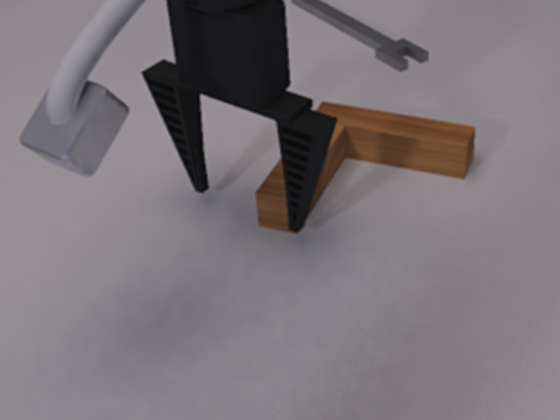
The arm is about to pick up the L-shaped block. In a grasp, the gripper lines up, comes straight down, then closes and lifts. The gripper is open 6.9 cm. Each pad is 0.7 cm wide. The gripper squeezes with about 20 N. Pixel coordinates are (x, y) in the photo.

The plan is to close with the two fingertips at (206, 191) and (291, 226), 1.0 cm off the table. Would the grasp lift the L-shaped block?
No
